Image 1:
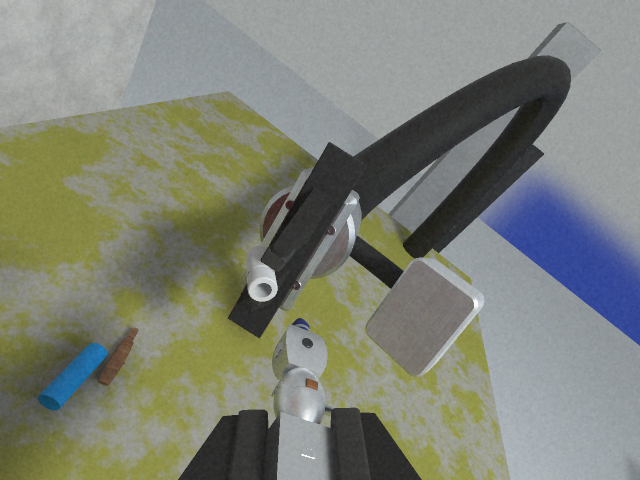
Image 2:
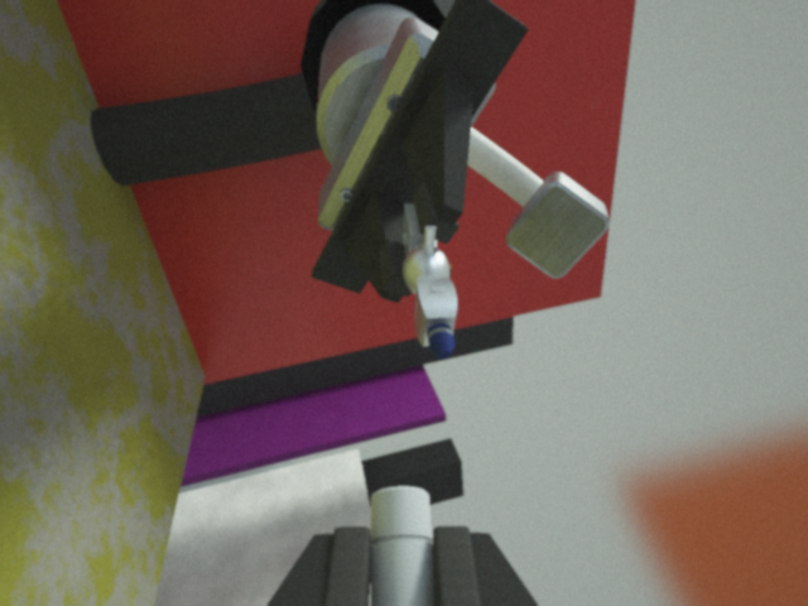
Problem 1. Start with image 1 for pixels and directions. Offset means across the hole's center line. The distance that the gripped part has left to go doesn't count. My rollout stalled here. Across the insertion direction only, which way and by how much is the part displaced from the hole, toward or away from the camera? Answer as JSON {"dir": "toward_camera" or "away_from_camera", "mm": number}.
{"dir": "toward_camera", "mm": 5.4}
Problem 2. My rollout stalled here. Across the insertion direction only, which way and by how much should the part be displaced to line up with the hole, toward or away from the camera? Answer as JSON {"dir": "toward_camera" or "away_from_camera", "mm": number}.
{"dir": "away_from_camera", "mm": 5.4}
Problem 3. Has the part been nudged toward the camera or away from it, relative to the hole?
Toward it
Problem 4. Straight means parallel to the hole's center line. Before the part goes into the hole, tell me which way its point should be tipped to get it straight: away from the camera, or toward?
Toward
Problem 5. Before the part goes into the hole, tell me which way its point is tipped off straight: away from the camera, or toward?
Away
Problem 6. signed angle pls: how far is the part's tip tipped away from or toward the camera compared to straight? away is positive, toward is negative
+2°
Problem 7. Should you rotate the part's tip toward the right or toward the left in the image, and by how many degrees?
Toward the left, 9°
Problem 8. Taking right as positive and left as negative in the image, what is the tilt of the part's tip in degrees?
9°
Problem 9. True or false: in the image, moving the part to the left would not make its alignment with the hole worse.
True
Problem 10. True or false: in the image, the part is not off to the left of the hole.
True
